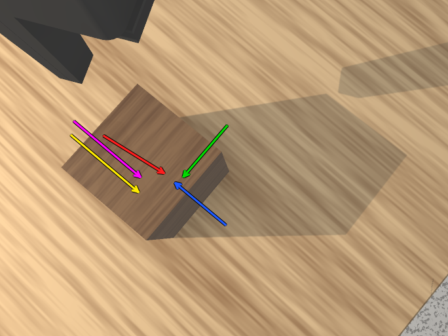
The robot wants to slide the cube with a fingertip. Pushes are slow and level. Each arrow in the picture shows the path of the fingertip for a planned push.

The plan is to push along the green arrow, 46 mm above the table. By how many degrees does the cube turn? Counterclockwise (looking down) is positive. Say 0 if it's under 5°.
-27
